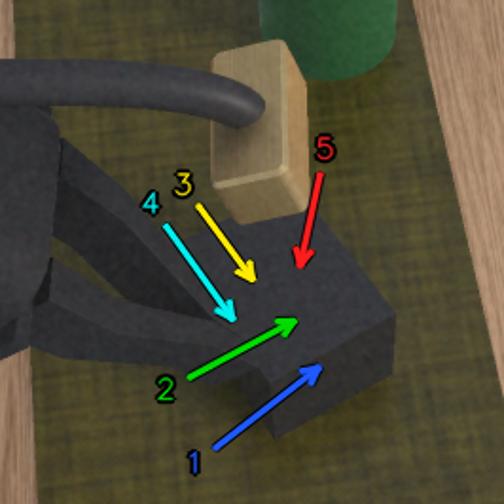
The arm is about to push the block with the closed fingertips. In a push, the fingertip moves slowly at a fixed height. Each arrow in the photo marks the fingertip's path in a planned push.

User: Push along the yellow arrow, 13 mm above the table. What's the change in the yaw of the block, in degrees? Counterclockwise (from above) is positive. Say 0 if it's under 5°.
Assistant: 0
